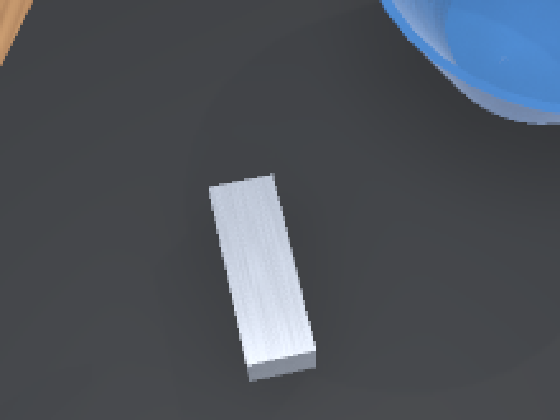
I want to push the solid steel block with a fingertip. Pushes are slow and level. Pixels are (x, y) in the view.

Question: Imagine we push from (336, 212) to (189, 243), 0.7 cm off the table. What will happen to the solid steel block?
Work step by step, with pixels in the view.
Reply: In the view, it goes mostly left.
The center of mass is at (261, 276).
The push's line passes above the center of mass.
Pushing left, above the center of mass, turns it counterclockwise.
Answer: It slides, and turns counterclockwise by about 55° (seen from above).
